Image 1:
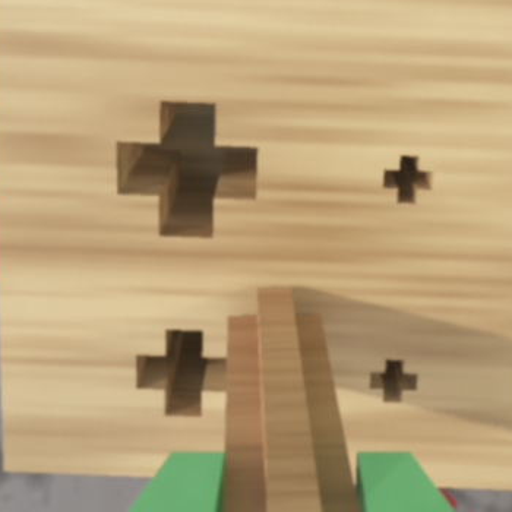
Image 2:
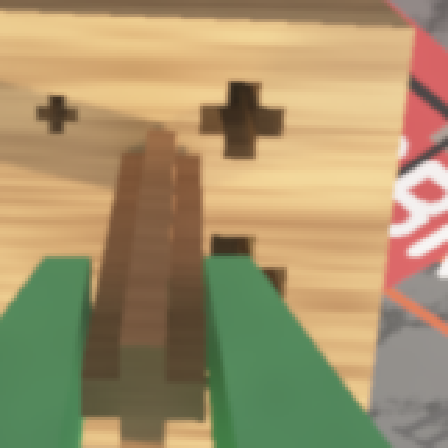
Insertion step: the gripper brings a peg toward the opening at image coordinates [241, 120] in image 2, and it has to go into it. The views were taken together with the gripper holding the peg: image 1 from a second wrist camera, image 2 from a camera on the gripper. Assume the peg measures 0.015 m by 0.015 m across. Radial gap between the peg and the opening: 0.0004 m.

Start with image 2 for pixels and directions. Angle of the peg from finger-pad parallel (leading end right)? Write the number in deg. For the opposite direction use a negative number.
3

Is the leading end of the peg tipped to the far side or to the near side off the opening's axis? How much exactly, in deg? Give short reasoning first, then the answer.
If it were straight, the peg would be seen about 25° from end-on
It's seen about 25° from end-on
Its rear end leans 25 - 25 = 0°
Answer: 0 degrees

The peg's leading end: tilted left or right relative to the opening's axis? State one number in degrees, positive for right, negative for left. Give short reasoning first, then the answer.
Leading end at [161, 166]
50 mm back along its center line: [148, 331]
If it were straight, that would be at [167, 331]
The difference has a component of 19.3 px left
At about 7.54 px/mm, that's 19.3 / 7.54 = 2.6 mm
Its rear end leans asin(2.6 / 50) = 3° that way, so its leading end points right
Answer: 3

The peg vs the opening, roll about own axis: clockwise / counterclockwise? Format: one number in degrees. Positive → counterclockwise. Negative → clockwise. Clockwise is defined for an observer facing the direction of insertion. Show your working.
Across its leading end, its midline runs from [122, 165] to [201, 167]
Matched to the opening, that would run from [122, 164] to [201, 169]
So it's rolled about 2° counterclockwise
Answer: 2

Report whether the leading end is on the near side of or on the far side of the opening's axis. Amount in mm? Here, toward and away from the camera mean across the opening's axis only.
Far side, 6.2 mm
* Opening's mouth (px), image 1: [183, 373]
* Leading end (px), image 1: [274, 330]
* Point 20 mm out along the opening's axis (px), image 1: [169, 436]
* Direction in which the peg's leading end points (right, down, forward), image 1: [-0.05, -0.25, 0.97]
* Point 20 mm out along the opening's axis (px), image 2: [254, 167]
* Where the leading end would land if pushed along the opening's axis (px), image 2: [161, 162]
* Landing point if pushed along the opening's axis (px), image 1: [274, 325]

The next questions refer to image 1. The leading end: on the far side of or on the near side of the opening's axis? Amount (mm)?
Near side, 10.6 mm

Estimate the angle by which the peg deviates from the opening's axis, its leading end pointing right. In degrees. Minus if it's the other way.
-3

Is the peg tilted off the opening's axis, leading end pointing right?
No
